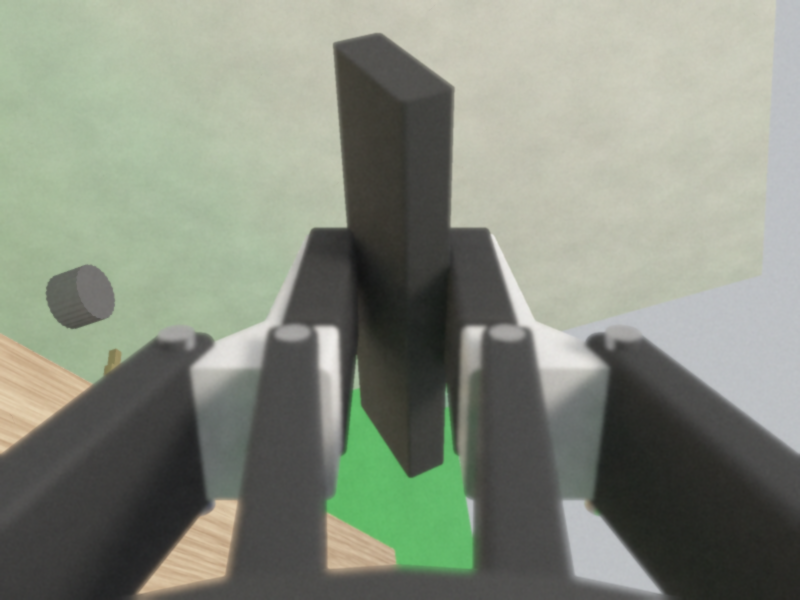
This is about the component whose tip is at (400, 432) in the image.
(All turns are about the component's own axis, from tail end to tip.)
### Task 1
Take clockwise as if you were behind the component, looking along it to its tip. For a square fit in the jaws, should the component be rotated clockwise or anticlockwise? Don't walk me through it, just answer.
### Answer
Clockwise
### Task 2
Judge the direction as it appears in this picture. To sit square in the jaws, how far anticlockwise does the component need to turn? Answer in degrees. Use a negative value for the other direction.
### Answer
-28.0
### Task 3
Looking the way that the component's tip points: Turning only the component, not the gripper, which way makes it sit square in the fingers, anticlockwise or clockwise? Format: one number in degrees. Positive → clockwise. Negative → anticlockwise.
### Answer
28.0
